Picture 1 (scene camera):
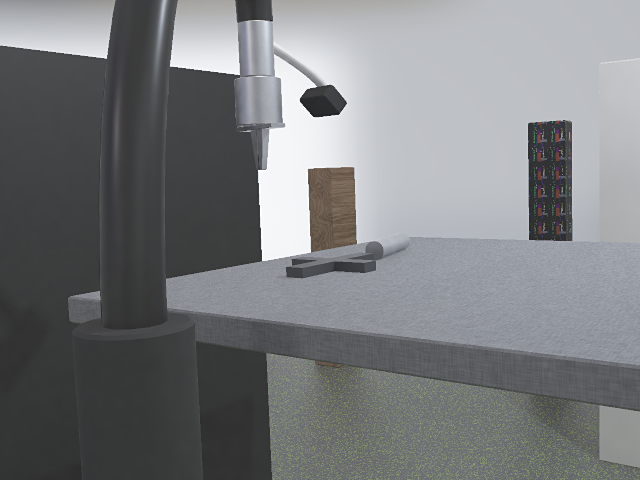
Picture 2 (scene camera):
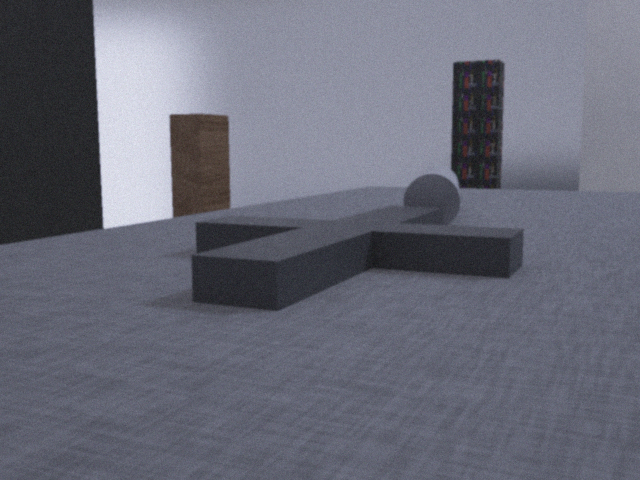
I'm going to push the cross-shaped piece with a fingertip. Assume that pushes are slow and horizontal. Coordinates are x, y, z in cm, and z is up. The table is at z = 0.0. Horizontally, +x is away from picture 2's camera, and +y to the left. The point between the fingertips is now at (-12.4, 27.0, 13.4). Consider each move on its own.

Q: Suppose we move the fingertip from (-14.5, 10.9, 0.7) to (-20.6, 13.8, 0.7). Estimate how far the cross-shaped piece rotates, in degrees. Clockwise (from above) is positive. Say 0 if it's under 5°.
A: 34

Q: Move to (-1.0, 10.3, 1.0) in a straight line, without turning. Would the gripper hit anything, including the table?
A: Yes

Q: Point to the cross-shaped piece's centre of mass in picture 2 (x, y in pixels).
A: (351, 242)

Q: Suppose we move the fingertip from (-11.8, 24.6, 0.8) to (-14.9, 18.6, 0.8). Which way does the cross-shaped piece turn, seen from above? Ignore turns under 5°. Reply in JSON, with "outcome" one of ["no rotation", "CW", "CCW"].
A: {"outcome": "no rotation"}

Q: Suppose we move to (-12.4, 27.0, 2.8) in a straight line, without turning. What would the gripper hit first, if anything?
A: Nothing

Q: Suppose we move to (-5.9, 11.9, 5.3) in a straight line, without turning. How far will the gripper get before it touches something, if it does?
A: All the way

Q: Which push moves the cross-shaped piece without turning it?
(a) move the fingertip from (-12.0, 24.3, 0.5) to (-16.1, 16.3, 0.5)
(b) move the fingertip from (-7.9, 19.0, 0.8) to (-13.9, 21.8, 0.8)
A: (a)

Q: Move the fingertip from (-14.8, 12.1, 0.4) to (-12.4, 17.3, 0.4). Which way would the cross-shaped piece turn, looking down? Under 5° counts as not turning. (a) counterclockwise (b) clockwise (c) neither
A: a

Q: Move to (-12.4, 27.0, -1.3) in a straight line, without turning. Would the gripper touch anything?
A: Yes.

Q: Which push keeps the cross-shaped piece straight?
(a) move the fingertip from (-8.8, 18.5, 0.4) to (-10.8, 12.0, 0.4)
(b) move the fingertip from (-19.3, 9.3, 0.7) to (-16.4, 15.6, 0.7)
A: (b)
